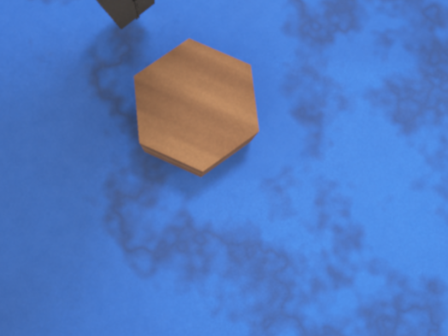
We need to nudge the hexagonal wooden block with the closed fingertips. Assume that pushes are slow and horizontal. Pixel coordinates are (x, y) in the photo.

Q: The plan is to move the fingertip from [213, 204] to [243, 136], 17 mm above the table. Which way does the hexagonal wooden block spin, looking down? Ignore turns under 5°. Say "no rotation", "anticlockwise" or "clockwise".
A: anticlockwise
